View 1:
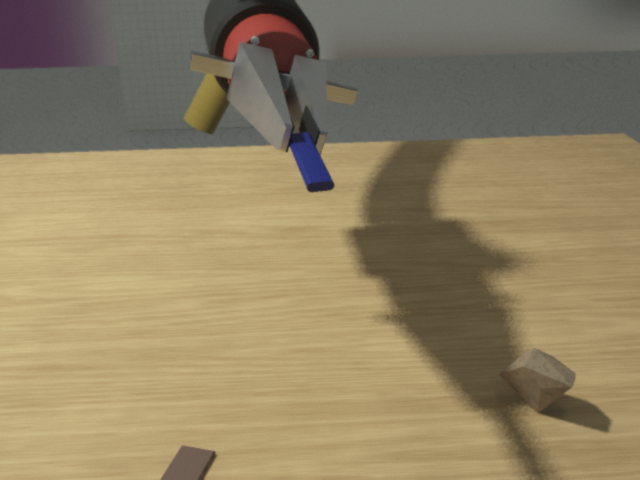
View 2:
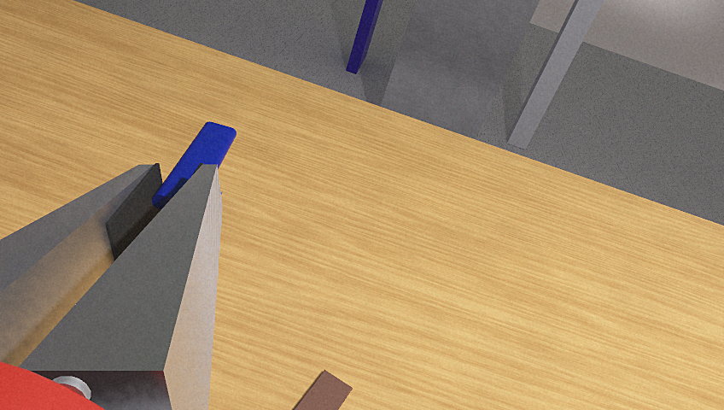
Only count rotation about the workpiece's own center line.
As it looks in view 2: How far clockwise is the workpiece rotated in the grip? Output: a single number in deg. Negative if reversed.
17
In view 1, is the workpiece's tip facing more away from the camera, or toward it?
Toward
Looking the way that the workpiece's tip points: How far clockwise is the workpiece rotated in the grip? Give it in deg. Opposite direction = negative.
17
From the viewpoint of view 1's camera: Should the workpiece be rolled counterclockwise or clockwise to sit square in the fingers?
Clockwise
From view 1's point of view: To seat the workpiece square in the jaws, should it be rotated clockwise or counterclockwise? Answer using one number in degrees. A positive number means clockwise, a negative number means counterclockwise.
17
